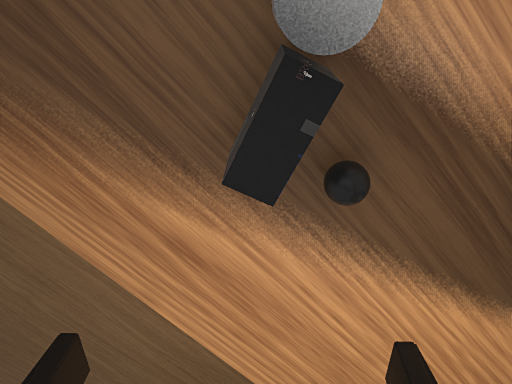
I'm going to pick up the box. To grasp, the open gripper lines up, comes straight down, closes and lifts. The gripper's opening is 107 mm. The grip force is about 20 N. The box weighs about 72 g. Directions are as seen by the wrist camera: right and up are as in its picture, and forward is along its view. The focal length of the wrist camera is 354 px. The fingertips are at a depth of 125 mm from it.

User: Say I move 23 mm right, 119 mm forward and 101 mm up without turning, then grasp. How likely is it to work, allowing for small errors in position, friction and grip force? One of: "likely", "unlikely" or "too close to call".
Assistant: likely
